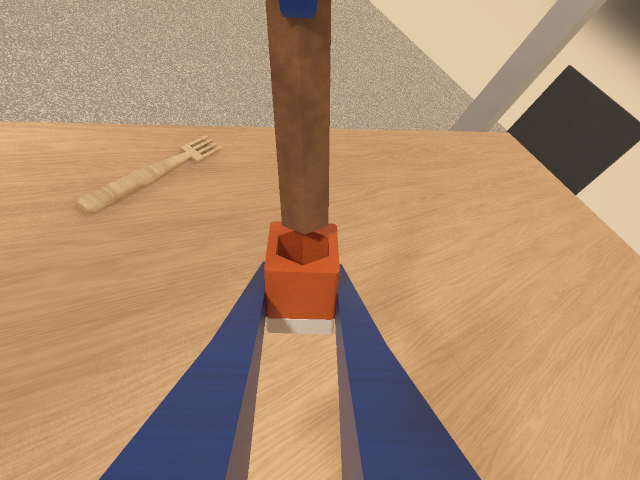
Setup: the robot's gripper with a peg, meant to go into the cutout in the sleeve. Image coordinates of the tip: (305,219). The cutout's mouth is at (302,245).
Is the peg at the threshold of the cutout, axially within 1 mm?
no

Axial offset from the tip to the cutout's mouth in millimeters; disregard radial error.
7 mm

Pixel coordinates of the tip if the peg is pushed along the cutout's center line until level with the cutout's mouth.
(304,239)

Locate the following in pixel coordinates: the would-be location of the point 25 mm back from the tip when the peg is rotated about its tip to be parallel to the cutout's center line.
(308,144)

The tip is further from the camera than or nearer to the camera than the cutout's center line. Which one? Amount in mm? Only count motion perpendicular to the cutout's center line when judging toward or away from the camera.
3 mm further

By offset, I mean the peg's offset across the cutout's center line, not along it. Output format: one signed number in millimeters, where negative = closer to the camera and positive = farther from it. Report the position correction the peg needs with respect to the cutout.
-3

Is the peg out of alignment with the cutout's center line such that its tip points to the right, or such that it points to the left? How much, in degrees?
3 deg right

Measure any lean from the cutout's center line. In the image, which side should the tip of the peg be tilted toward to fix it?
Left

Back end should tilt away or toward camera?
away

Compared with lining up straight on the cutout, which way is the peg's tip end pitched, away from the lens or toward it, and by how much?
Away from the lens, 3°

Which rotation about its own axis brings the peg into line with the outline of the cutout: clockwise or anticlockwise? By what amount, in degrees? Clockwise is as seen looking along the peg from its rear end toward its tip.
0 deg
